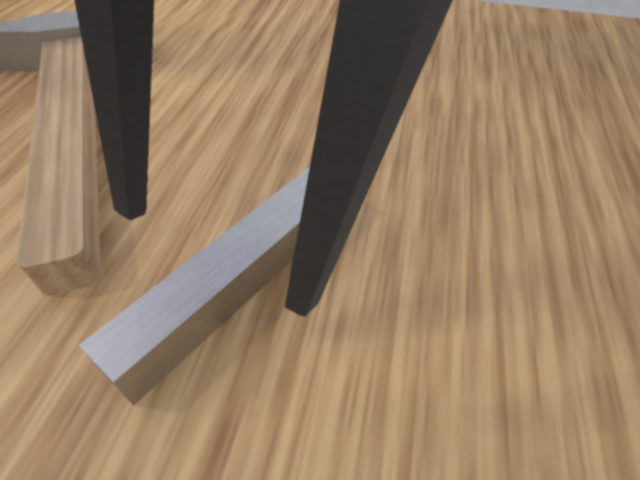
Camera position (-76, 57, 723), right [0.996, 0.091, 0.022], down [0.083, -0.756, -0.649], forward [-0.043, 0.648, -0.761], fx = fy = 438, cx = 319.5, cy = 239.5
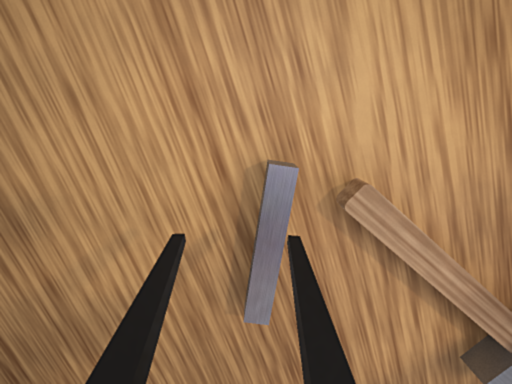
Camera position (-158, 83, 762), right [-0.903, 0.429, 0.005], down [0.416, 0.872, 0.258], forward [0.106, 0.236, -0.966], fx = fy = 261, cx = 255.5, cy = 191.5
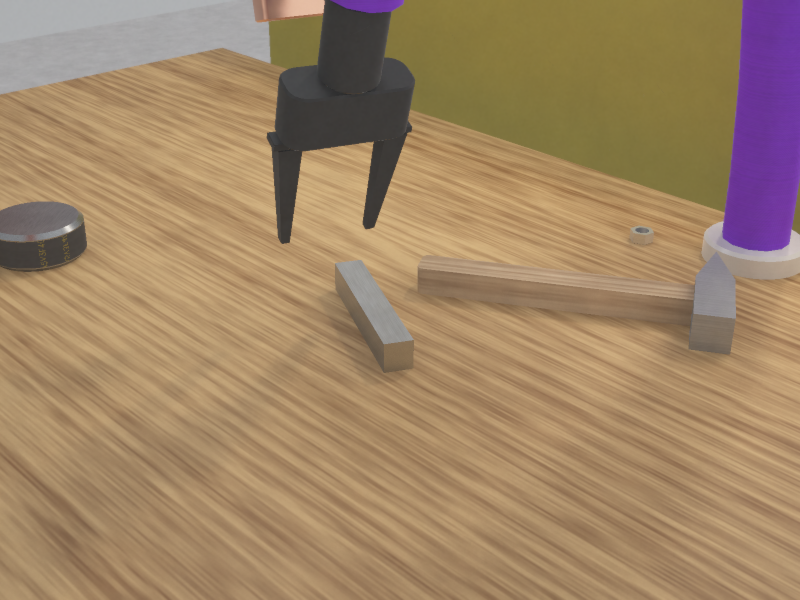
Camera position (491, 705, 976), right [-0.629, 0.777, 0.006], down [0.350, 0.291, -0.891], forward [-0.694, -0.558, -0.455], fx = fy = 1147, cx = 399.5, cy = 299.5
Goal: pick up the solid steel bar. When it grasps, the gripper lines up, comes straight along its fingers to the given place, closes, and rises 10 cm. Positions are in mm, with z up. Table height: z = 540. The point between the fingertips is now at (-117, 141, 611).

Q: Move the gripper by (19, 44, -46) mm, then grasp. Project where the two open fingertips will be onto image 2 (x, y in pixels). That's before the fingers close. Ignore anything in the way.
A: (205, 265) and (281, 266)

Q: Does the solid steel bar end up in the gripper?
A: No

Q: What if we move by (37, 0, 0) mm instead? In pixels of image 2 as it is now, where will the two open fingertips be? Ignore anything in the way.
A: (134, 259) and (234, 261)

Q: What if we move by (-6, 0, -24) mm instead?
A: (201, 219) and (291, 220)

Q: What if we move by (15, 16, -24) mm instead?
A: (186, 250) and (273, 251)

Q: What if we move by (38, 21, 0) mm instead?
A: (150, 286) and (247, 287)
